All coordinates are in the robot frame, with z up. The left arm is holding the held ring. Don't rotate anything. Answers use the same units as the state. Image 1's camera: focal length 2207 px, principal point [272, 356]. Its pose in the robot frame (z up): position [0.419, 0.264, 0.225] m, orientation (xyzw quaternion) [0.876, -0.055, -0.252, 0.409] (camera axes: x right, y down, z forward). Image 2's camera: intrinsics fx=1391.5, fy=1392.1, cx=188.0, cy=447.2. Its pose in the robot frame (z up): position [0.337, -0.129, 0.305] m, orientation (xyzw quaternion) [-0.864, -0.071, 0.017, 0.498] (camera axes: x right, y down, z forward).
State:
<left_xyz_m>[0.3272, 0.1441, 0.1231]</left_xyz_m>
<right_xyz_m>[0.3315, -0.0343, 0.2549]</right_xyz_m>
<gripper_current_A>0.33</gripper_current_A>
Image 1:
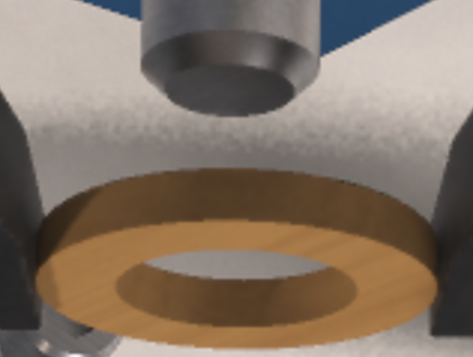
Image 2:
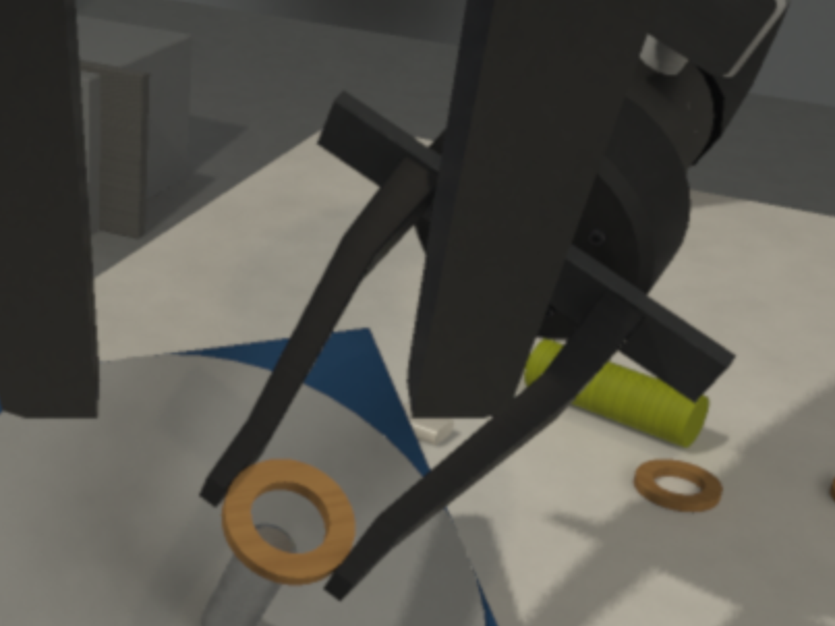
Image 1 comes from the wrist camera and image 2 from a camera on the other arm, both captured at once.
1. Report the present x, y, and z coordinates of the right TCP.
[0.3315, -0.0343, 0.2549]
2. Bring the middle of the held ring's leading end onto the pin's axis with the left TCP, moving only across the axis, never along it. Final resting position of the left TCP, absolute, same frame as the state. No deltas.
[0.3267, 0.1448, 0.1236]
